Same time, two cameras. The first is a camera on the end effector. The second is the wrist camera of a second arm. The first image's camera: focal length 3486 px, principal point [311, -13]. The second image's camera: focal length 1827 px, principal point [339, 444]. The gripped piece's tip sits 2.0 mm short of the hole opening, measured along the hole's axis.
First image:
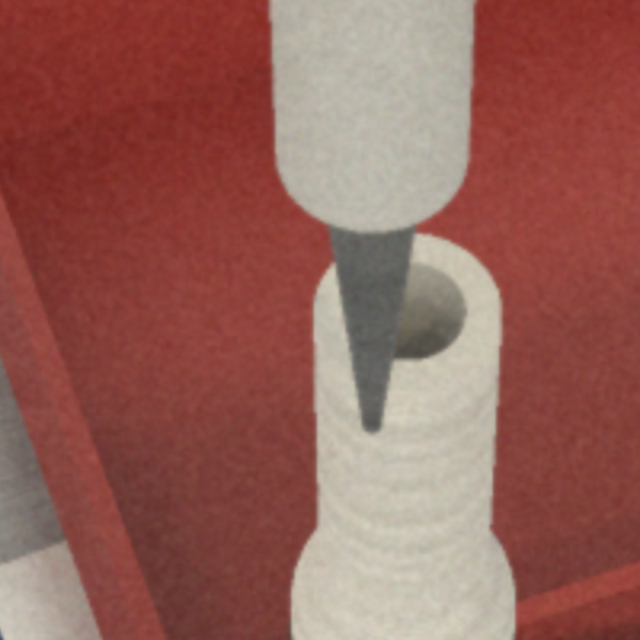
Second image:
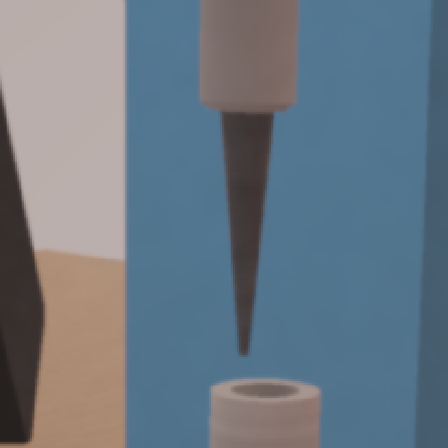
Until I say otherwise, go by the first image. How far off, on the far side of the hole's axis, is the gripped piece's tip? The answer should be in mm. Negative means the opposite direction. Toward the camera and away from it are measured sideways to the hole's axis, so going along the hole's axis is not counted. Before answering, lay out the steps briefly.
The first image: tip at [372, 425], hole at [407, 310]
The second image: tip at [243, 354], hole at [265, 390]
Let g be the gap along the axis, d the offset away from the first image's camera, and s the offset to the right in the first image
s ≈ -2.1 mm
In the first image it looks -6.9 mm out along the axis: 0.55 g + 0.84 d + 0.01 s = -6.9
In the second image it looks 3.9 mm out along the axis: 0.98 g - 0.19 d - 0.1 s = 3.9
Solving: g = 1.9 mm, d = -9.5 mm
Final answer: -9.5
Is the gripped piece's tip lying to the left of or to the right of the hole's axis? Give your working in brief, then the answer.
Tip at [372, 425], hole at [407, 310]
Gap along the axis ≈ 2.0 mm
Pushed straight in, it lands at [372, 442]
Its miss has a component of 34.5 px left
Scale that way ≈ 16.28 px/mm
Offset = 34.5 / 16.28 = 2.1 mm
Final answer: Left
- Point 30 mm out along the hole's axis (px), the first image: [412, 12]
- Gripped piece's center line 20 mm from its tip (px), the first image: [372, 236]
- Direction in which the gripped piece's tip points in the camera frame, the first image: [0.01, 0.62, 0.78]
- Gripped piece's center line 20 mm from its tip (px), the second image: [246, 174]
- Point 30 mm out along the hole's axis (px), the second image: [270, 105]
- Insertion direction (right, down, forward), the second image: [-0.03, 0.97, 0.24]
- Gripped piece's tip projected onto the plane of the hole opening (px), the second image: [243, 371]
